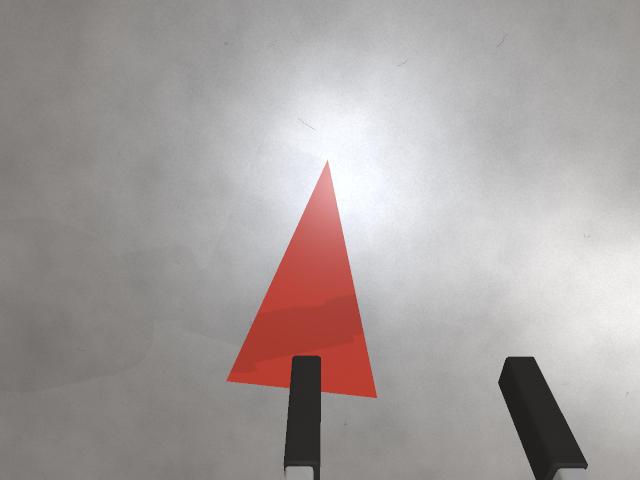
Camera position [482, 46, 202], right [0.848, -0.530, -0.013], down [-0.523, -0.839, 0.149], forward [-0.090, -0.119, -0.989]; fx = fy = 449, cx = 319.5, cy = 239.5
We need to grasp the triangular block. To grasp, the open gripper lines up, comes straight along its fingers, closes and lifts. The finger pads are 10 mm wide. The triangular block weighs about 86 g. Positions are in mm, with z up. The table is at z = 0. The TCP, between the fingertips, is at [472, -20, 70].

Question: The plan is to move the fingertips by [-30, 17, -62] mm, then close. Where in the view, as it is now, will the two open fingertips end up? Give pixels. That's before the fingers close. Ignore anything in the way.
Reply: [246, 312] and [370, 312]

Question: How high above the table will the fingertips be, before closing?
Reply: 7 mm

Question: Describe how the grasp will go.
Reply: A finger hits the triangular block on the way in.

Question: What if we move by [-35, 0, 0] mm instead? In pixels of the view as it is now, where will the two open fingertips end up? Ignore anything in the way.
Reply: [228, 423] and [404, 424]

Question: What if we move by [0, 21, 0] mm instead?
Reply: [284, 313] and [467, 313]
